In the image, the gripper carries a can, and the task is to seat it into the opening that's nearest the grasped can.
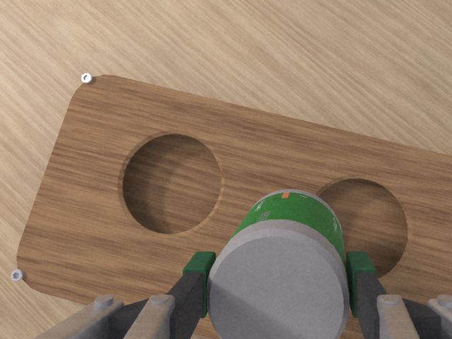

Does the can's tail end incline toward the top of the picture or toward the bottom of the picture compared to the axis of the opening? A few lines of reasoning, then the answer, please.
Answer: Leading end at (292, 237)
50 mm back along its center line: (279, 289)
If it were straight, that would be at (291, 254)
The difference has a component of 36.1 px toward the bottom of the picture
At about 3.0 px/mm, that's 36.1 / 3.0 = 12.0 mm
Its tail end leans asin(12.0 / 50) = 14° that way, so its leading end points toward the top of the picture
Answer: down
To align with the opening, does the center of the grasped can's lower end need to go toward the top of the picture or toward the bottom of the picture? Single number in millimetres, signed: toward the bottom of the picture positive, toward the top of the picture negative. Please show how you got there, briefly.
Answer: Leading end at (292, 237), opening at (357, 229)
Gap along the axis ≈ 13.8 mm
Pushed straight in, it lands at (292, 234)
Its miss has a component of 4.8 px toward the bottom of the picture
Scale that way ≈ 2.0 px/mm
Offset = 4.8 / 2.0 = 2.4 mm
Answer: -2.4
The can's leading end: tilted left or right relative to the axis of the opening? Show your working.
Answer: Leading end at (292, 237)
50 mm back along its center line: (279, 289)
If it were straight, that would be at (291, 254)
The difference has a component of 12.1 px left
At about 2.84 px/mm, that's 12.1 / 2.84 = 4.3 mm
Its tail end leans asin(4.3 / 50) = 5° that way, so its leading end points right
Answer: right
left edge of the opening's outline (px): (307, 229)
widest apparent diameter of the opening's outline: 106 px
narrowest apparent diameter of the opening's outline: 100 px
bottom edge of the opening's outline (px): (359, 283)
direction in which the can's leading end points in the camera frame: [0.09, -0.06, 0.99]
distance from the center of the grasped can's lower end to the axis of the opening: 34.1 mm
